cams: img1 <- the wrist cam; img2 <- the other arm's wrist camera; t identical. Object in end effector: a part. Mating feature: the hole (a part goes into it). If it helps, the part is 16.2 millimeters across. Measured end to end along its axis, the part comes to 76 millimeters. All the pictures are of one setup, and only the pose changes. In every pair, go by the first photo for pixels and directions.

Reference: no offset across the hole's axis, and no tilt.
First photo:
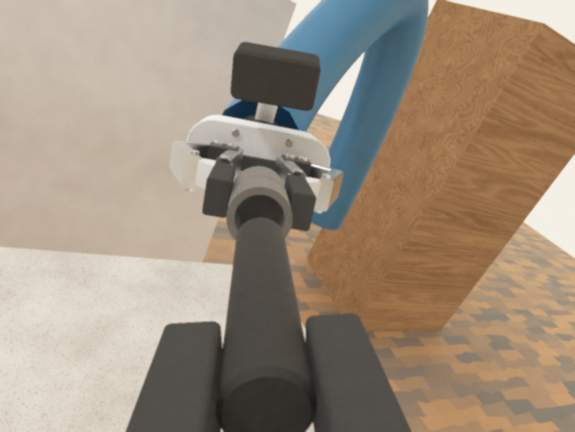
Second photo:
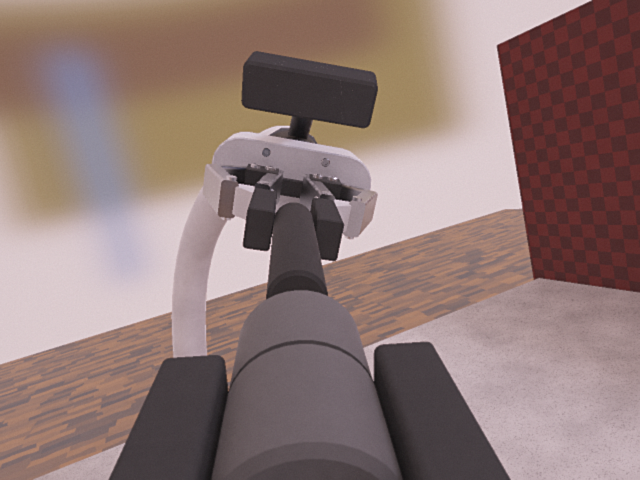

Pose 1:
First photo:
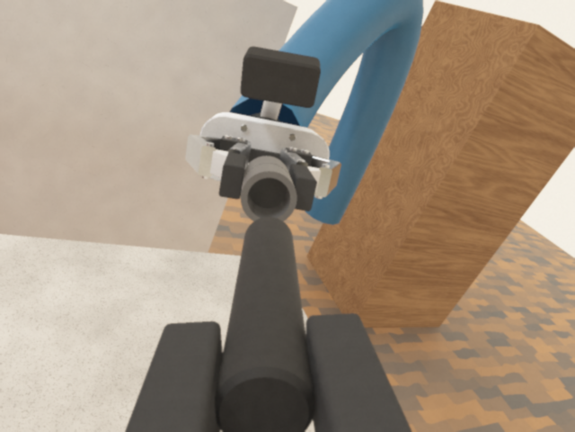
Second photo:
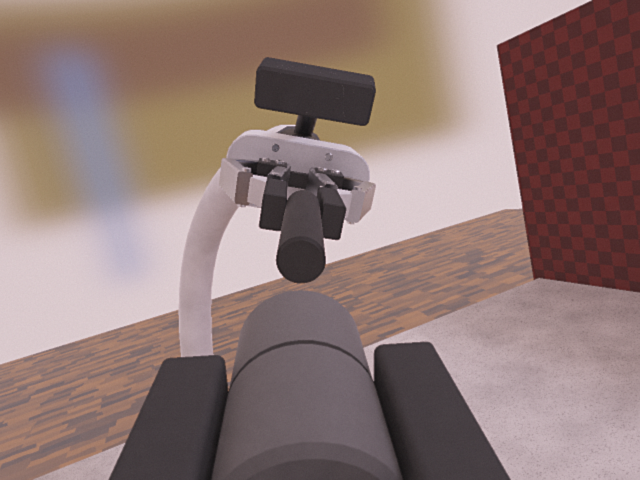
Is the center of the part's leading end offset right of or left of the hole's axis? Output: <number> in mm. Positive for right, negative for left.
-2

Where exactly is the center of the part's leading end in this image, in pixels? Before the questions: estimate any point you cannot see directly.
(268, 238)

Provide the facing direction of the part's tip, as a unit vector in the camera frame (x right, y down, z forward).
[-0.04, -0.31, 0.95]

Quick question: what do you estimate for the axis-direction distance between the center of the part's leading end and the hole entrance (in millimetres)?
51 mm
